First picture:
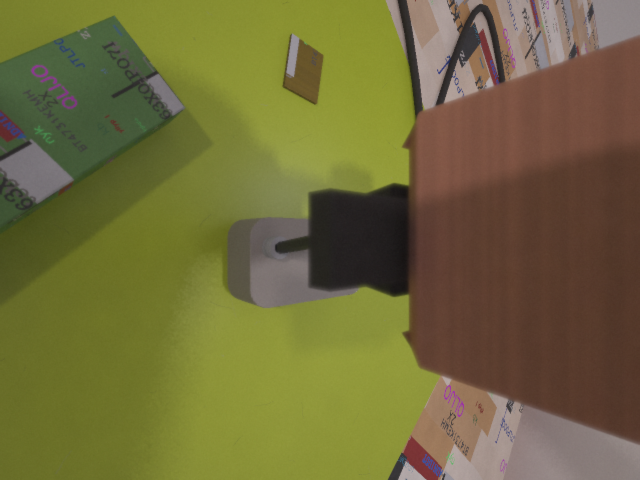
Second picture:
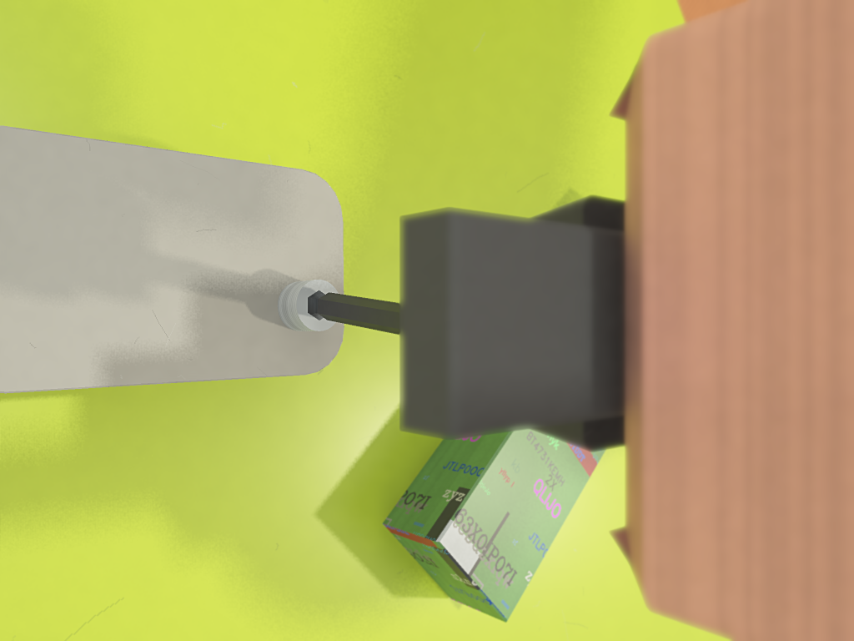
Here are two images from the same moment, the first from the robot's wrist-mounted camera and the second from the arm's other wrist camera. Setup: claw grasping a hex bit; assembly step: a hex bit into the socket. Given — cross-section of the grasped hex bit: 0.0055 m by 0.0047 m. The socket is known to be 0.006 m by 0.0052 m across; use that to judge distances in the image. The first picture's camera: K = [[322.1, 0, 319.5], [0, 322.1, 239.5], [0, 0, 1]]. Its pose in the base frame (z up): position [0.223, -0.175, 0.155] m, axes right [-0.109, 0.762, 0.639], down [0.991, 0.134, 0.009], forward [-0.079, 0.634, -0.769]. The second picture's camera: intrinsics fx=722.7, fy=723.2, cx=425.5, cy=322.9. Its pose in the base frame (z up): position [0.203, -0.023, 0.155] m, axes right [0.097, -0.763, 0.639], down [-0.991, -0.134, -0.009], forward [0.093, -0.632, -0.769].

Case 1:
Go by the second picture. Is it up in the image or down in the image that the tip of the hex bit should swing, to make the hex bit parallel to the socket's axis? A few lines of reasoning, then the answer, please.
Tip at (327, 306)
20 mm back along its center line: (390, 317)
If it were straight, that would be at (388, 302)
The difference has a component of 14.6 px down in the image
At about 5.74 px/mm, that's 14.6 / 5.74 = 2.5 mm
Its rear end leans asin(2.5 / 20) = 7° that way, so its tip points up in the image
=> down

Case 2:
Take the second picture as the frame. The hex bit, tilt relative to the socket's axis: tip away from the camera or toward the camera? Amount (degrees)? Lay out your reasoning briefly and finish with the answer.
Tip at (327, 306)
20 mm back along its center line: (390, 317)
If it were straight, that would be at (388, 302)
The difference has a component of 2.3 px away from the camera
At about 4.6 px/mm, that's 2.3 / 4.6 = 0.5 mm
Its rear end leans asin(0.5 / 20) = 1° that way, so its tip points toward the camera
=> toward, 1°

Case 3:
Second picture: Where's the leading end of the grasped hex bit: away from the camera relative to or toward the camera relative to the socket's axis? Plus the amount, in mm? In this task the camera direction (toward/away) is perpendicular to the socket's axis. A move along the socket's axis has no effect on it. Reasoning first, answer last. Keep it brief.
The second picture: tip at (327, 306), socket at (319, 305)
The first picture: tip at (281, 247), socket at (280, 247)
Let g be the gap along the axis, d the offset away from the second picture's camera, and s the offset downward in the second picture
s ≈ 0.2 mm
In the second picture it looks 1.5 mm out along the axis: 0.52 g + 0.85 d = 1.5
In the first picture it looks 0.4 mm out along the axis: 0.54 g - 0.84 d - 0.1 s = 0.4
Solving: g = 1.8 mm, d = 0.7 mm
=> away, 0.7 mm

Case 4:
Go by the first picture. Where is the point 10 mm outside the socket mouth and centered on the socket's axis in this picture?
(292, 248)

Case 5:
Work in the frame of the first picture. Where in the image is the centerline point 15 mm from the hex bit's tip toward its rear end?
(300, 244)

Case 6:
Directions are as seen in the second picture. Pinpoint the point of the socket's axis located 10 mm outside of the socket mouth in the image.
(347, 303)

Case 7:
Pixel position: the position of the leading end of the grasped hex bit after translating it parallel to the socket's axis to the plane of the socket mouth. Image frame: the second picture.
(322, 306)

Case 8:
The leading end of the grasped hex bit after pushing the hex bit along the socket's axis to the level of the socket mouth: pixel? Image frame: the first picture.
(278, 247)

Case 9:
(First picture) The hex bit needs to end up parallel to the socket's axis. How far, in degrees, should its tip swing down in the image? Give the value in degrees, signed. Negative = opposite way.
-7

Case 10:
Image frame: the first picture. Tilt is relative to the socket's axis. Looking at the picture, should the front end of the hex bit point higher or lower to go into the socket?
higher
